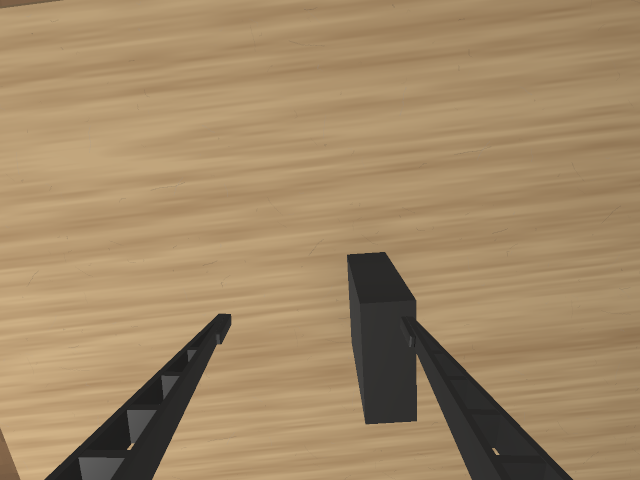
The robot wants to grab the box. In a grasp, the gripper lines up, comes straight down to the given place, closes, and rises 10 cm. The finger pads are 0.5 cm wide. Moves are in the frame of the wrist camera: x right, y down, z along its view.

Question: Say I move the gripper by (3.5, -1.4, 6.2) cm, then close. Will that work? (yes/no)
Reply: no

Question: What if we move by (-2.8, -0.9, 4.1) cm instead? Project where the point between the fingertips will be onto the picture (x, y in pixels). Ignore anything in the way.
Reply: (261, 285)

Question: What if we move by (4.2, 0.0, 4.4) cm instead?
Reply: (398, 301)

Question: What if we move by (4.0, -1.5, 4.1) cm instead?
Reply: (397, 271)
